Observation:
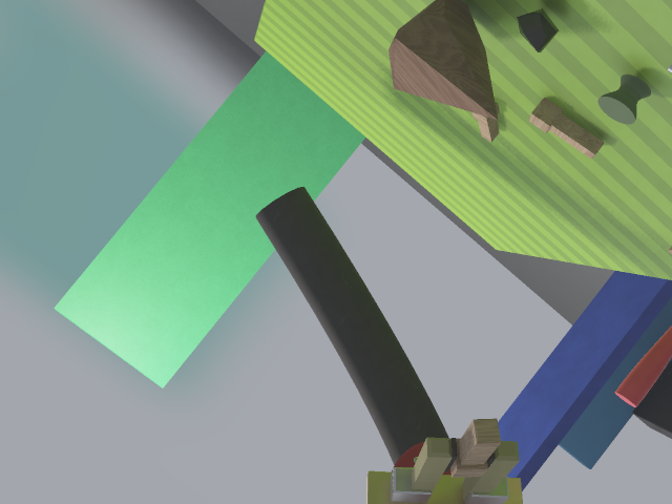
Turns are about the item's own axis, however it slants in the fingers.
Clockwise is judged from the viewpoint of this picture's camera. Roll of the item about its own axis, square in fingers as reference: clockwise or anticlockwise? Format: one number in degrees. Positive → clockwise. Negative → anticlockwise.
-5
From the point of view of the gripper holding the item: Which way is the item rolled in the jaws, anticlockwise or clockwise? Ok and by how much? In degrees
clockwise, 5°
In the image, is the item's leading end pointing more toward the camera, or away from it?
toward
